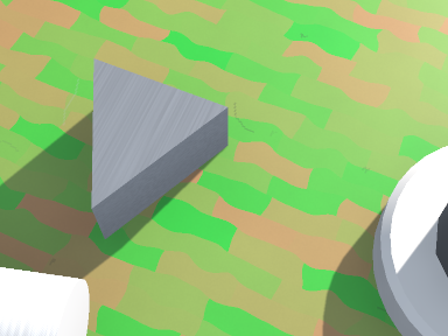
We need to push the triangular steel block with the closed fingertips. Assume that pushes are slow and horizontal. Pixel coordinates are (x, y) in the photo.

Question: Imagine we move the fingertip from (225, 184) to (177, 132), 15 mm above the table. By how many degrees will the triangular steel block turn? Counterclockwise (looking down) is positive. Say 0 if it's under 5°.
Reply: 32
